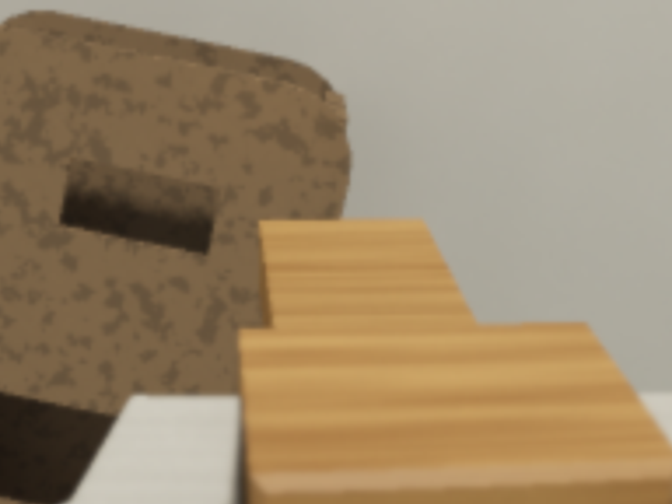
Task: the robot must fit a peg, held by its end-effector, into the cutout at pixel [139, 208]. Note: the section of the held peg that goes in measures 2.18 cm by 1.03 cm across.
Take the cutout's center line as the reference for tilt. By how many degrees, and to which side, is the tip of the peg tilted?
4° to the left

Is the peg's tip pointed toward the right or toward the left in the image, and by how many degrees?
Toward the left, 4°

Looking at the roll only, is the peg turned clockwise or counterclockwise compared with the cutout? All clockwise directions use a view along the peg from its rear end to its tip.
counterclockwise

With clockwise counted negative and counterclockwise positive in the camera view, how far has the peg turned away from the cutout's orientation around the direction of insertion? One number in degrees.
+12°

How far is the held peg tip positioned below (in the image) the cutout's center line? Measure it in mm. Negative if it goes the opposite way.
3

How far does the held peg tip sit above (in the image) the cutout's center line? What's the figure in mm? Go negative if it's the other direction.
-3

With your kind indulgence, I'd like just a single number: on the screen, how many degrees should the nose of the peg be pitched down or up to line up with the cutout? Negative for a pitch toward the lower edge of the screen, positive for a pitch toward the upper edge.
-2°

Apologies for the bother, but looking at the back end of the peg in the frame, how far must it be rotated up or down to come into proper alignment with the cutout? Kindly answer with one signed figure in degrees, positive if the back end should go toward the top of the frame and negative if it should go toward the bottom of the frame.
+2°
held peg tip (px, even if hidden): [340, 254]
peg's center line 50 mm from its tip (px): [383, 395]
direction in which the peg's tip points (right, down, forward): [-0.07, -0.29, 0.95]
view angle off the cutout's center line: 15°

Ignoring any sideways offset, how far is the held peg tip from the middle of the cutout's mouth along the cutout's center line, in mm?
Hard to tell from nearly end-on: roughly 5 to 27 mm. A side view would help.
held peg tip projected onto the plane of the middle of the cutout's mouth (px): [337, 227]
